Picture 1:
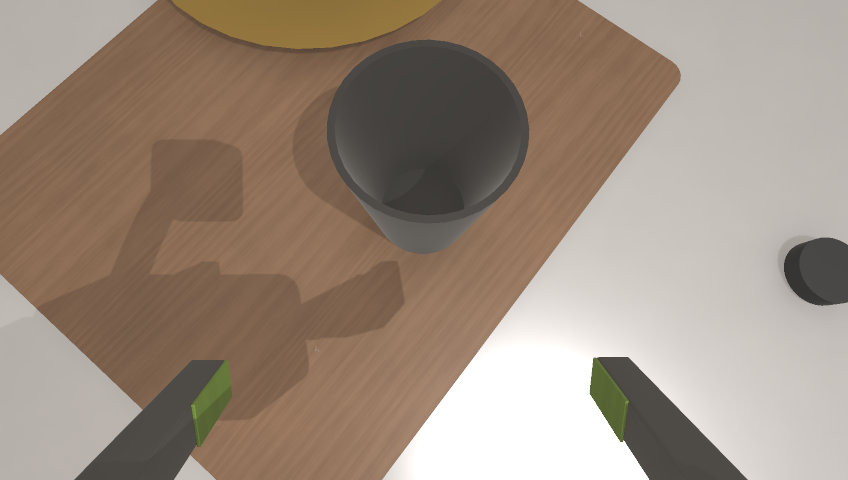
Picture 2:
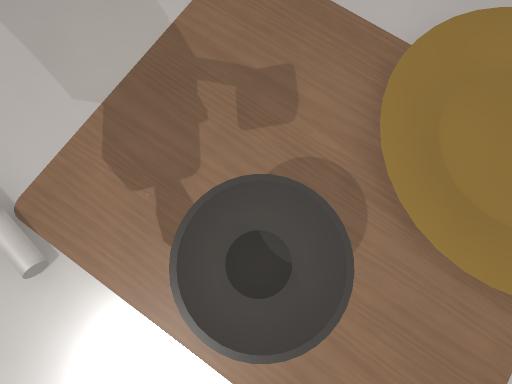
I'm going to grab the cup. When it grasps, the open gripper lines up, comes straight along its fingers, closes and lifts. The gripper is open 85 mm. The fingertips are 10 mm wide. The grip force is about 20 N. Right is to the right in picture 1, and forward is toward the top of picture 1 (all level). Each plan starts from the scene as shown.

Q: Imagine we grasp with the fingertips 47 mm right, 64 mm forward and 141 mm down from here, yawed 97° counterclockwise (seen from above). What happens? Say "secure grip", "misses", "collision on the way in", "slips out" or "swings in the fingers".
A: collision on the way in

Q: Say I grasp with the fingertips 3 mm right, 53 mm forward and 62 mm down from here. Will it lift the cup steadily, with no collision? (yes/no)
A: no

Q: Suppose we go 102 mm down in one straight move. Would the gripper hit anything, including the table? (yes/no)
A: no

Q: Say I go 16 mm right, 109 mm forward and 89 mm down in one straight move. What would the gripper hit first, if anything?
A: The cup

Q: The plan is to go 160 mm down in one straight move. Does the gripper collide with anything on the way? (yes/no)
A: no

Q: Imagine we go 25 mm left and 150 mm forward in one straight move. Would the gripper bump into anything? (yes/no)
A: no
